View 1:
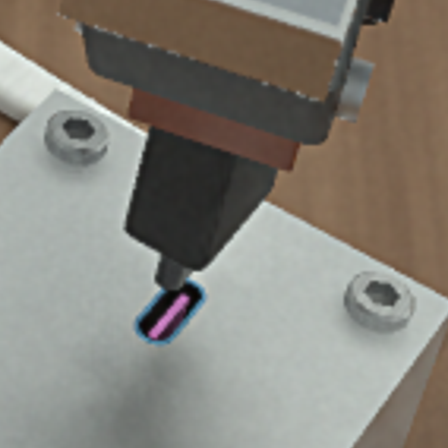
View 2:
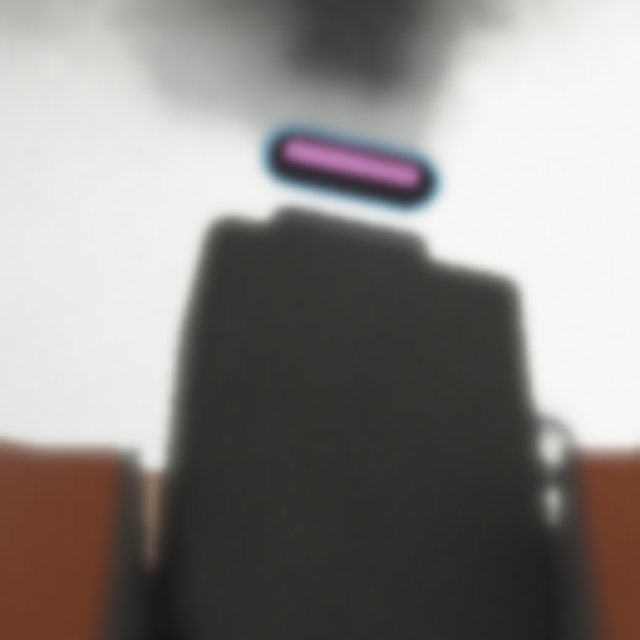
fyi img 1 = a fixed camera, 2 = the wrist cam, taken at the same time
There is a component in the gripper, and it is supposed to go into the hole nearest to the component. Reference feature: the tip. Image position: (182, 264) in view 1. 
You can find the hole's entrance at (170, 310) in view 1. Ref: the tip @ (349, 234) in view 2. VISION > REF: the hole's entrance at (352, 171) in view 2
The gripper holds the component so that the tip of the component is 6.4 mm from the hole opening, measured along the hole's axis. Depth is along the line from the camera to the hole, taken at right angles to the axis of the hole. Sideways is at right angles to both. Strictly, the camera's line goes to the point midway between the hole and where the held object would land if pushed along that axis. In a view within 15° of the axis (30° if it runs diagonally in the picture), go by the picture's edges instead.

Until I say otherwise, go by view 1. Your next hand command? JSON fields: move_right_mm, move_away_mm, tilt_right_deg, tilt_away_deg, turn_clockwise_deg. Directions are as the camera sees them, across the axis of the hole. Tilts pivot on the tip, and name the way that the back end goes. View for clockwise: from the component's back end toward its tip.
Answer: {"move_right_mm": 0.0, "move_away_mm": 0.1, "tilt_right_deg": 0, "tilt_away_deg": 0, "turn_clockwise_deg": 0}
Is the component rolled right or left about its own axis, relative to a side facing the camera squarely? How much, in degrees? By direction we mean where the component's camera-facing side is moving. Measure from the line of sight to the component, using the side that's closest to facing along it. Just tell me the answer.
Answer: left, 17 degrees
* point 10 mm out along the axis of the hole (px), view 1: (191, 236)
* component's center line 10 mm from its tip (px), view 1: (204, 187)
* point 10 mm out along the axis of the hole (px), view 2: (352, 273)
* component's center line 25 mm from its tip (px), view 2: (350, 547)
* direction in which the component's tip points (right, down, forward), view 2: [0.00, -0.55, 0.84]
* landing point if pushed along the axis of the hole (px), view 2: (349, 170)
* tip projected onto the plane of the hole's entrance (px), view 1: (169, 311)
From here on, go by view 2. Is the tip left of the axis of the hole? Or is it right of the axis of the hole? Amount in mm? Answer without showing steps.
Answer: left, 0.1 mm
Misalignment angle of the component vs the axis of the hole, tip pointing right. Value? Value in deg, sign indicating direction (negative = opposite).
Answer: 0
